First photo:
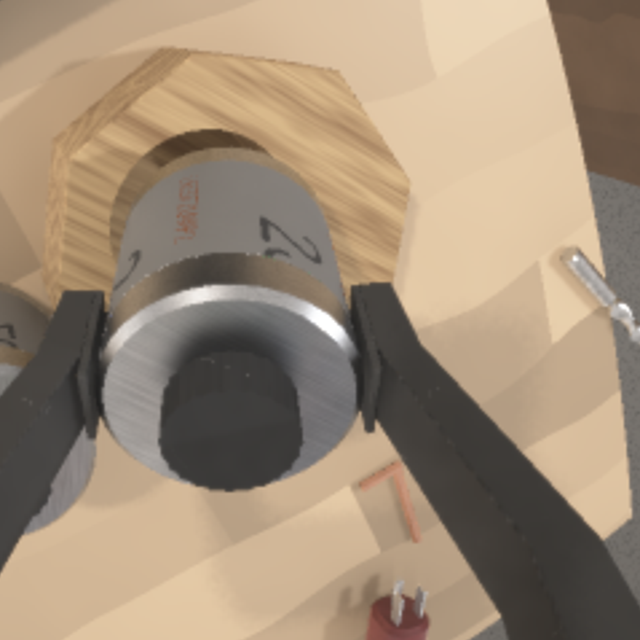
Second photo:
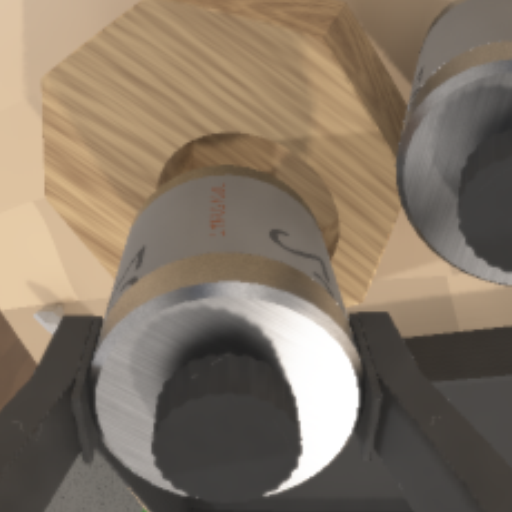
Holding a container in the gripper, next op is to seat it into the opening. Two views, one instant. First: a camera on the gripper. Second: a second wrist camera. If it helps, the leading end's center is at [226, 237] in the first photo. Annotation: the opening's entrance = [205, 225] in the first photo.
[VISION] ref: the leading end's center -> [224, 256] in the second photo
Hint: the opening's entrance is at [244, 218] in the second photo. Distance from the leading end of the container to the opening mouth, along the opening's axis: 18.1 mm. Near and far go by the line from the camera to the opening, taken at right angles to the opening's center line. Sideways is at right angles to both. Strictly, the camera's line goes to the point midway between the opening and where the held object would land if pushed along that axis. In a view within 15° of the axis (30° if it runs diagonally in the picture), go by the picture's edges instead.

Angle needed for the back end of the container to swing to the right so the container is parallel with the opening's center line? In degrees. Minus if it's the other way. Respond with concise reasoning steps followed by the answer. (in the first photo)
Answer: Leading end at [226, 237]
50 mm back along its center line: [228, 345]
If it were straight, that would be at [299, 298]
The difference has a component of 64.0 px to the left
At about 4.12 px/mm, that's 64.0 / 4.12 = 15.5 mm
Its back end leans asin(15.5 / 50) = 18° that way, so its leading end points to the right
Final answer: 18

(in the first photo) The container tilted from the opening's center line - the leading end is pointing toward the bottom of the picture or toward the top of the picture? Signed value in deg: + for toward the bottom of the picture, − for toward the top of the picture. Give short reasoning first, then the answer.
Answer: Leading end at [226, 237]
50 mm back along its center line: [228, 345]
If it were straight, that would be at [299, 298]
The difference has a component of 44.5 px toward the bottom of the picture
At about 4.04 px/mm, that's 44.5 / 4.04 = 11.0 mm
Its back end leans asin(11.0 / 50) = 13° that way, so its leading end points toward the top of the picture
Final answer: -13

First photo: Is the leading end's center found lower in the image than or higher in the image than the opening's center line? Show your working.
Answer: Leading end at [226, 237], opening at [205, 225]
Gap along the axis ≈ 18.1 mm
Pushed straight in, it lands at [206, 221]
Its miss has a component of 4.7 px toward the top of the picture
Scale that way ≈ 3.18 px/mm
Offset = 4.7 / 3.18 = 1.5 mm
Final answer: Higher
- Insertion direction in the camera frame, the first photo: [-0.32, -0.23, 0.92]
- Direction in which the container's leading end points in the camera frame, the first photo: [0.00, -0.45, 0.89]
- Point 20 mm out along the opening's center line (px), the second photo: [224, 256]
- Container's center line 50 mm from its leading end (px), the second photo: [226, 354]
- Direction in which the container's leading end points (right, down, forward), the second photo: [0.00, -0.57, 0.82]
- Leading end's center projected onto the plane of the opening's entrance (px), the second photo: [243, 221]
